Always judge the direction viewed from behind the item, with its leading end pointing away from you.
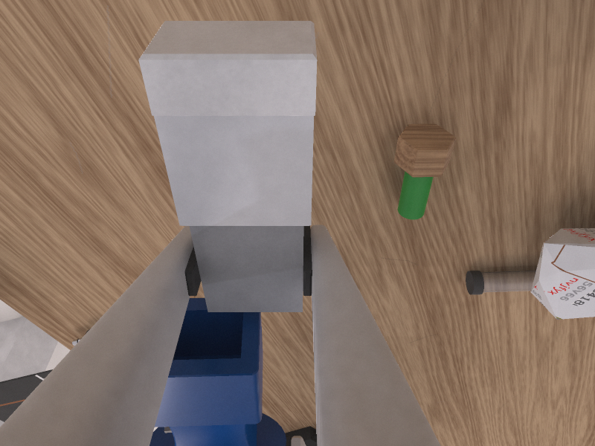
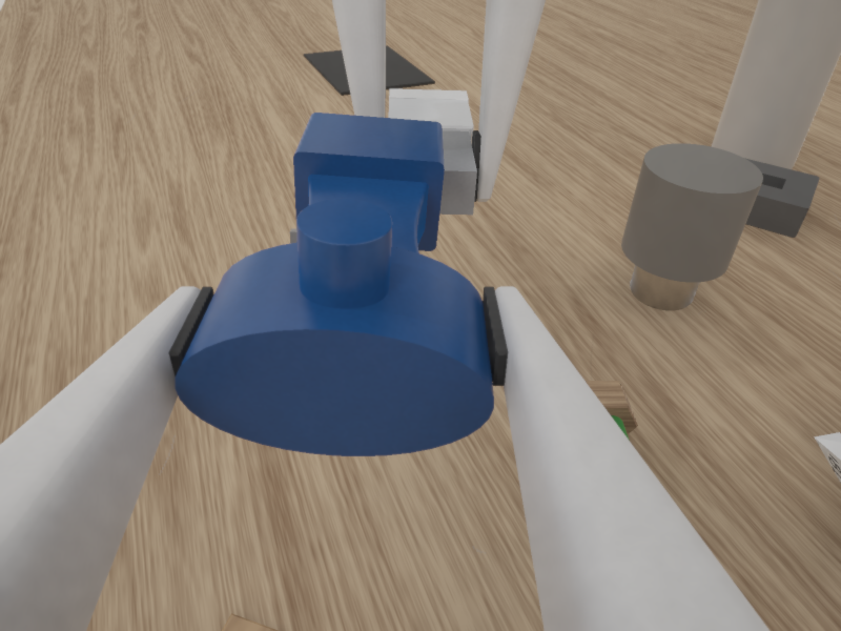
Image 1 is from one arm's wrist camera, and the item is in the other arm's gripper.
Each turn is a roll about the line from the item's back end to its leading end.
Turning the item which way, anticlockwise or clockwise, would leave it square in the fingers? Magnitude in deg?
anticlockwise, 3.7 degrees

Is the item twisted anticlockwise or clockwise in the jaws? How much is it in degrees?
clockwise, 3.7 degrees
